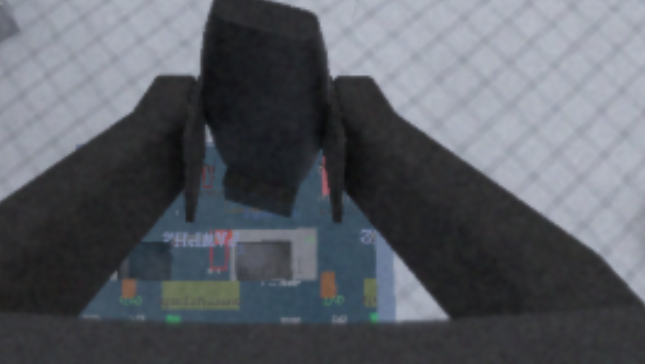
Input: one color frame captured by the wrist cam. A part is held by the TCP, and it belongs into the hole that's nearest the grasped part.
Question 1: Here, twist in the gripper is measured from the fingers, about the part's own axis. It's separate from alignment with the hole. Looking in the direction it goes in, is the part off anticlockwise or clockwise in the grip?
clockwise
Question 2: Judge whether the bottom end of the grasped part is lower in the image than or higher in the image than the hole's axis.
higher
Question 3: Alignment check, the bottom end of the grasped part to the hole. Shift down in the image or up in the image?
down
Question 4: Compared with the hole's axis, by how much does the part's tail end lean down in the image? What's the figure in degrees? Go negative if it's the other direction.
0
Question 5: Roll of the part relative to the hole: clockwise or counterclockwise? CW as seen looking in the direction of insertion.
clockwise
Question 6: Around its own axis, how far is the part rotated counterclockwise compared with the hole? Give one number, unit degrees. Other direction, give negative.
-16
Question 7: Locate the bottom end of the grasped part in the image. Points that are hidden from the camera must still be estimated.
(264, 187)
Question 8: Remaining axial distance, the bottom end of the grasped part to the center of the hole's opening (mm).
Unclear from nearly end-on: about 32 to 56 mm. A look from the side would help.
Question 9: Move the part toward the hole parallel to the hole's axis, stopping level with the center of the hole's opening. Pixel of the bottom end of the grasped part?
(280, 234)
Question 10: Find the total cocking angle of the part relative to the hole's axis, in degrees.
6
